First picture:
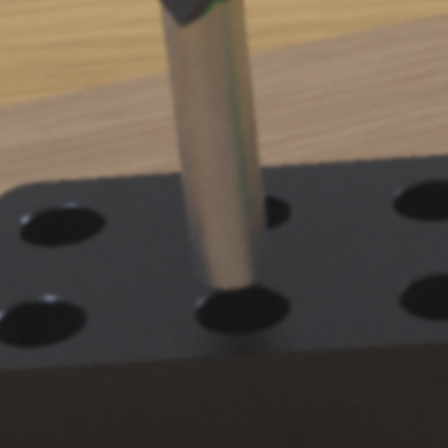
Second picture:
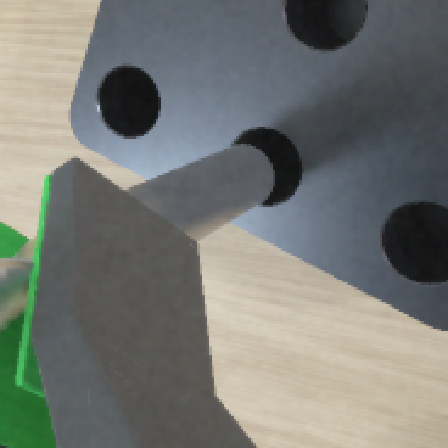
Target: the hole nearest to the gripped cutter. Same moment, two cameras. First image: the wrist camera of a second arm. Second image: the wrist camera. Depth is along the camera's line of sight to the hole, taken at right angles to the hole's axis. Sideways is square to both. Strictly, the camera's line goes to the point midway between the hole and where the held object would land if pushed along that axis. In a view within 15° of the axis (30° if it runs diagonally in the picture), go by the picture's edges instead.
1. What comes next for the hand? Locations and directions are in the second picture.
It's lined up and straight, so slide it straight in.

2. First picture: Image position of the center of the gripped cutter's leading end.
(233, 275)

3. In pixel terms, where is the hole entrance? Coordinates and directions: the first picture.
(242, 308)

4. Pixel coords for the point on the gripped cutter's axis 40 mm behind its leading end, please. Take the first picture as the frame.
(206, 41)

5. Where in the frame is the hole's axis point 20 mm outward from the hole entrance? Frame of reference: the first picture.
(229, 199)

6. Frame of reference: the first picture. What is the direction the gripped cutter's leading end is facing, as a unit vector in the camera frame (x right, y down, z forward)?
[0.07, 0.82, 0.57]

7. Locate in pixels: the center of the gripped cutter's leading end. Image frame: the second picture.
(246, 174)

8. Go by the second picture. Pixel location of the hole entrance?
(263, 167)

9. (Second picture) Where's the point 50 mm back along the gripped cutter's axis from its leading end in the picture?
(111, 242)

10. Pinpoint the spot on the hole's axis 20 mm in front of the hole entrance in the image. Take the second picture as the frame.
(223, 187)

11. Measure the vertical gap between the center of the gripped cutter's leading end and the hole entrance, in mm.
6.7 mm

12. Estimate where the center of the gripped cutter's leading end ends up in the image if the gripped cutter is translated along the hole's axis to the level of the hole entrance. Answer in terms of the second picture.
(258, 168)

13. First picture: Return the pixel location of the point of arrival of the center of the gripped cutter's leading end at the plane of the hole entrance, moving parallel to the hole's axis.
(237, 311)

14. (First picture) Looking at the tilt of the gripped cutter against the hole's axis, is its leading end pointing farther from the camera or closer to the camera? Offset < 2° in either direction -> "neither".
neither
